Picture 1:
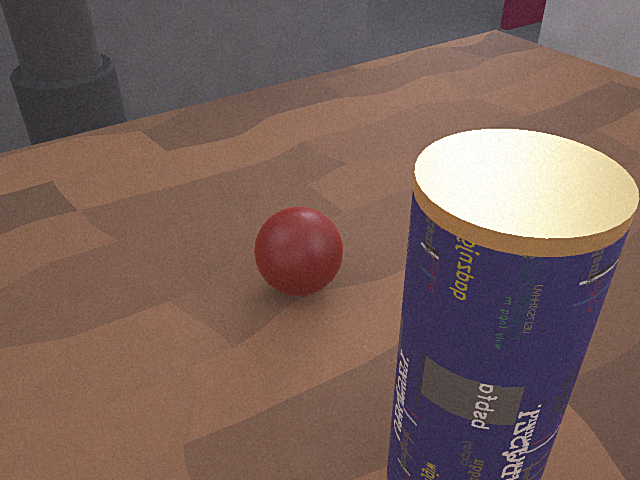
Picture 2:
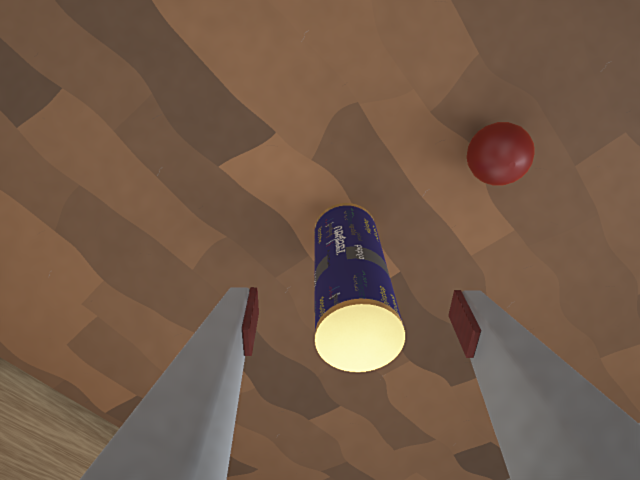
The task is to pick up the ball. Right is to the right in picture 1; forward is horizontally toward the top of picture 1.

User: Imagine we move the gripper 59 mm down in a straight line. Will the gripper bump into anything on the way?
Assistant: No.
